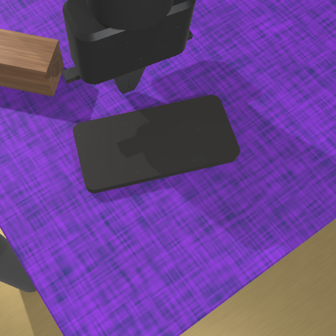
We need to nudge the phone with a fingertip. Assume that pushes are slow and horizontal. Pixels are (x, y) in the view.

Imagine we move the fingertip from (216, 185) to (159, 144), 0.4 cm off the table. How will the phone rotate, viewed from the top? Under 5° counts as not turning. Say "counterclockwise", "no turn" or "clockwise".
counterclockwise
